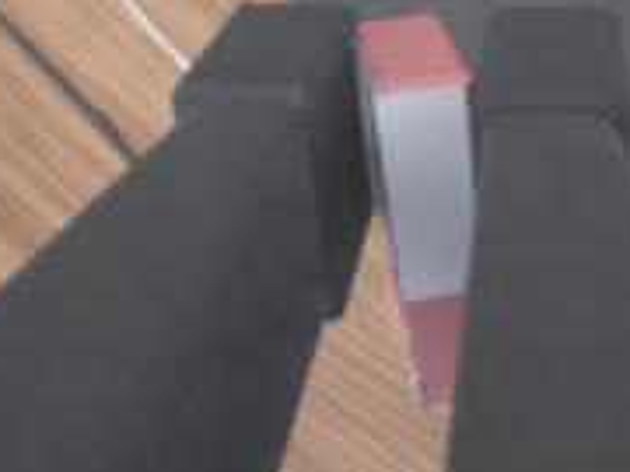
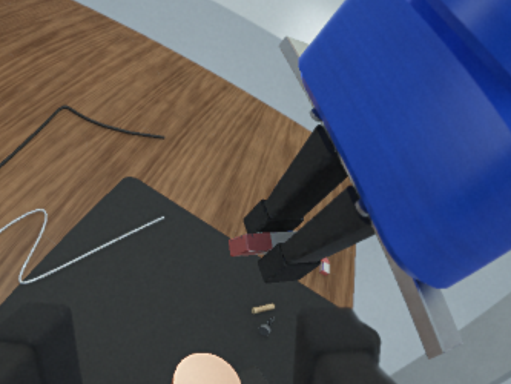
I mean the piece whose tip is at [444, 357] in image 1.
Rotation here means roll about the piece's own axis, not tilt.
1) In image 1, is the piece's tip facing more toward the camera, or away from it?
Away

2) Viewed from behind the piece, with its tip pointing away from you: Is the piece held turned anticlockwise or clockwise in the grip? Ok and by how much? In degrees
Anticlockwise, 18°

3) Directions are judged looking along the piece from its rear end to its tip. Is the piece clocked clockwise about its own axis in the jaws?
No
